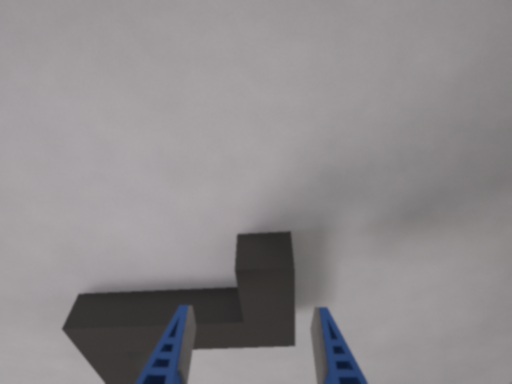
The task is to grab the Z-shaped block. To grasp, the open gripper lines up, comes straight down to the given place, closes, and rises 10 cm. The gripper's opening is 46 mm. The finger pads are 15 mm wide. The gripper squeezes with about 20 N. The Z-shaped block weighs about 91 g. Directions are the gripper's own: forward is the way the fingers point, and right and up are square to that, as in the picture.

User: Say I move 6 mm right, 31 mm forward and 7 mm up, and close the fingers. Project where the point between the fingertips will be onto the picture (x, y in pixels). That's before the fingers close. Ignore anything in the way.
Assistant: (267, 246)

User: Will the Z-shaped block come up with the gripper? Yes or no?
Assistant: Yes
